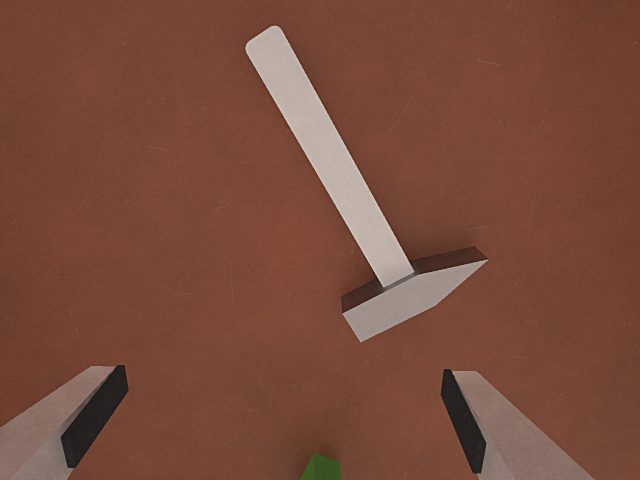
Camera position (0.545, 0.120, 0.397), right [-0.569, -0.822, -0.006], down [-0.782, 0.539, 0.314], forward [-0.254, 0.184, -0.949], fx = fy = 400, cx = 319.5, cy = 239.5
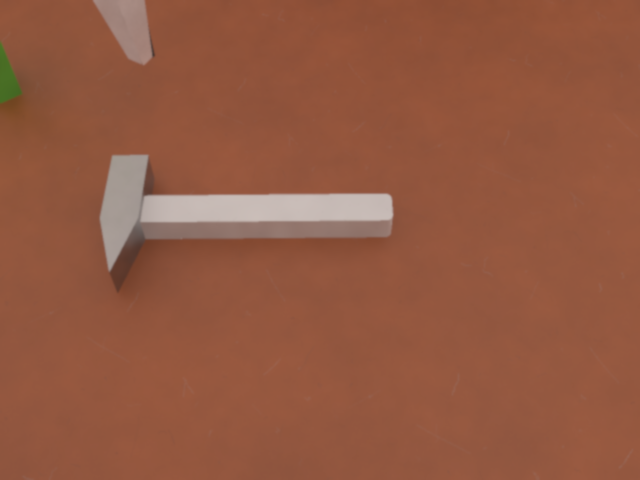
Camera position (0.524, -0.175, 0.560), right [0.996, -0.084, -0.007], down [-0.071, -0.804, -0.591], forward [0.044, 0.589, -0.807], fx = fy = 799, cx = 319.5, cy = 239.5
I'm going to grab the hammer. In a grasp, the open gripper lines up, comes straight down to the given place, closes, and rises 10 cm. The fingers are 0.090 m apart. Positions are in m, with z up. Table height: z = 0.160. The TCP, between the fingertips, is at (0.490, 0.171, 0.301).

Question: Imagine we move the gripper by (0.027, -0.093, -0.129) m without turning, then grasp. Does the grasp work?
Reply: No.

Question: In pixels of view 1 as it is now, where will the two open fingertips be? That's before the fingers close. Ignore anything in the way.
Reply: (332, 104) and (501, 106)

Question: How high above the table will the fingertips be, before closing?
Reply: 0.011 m
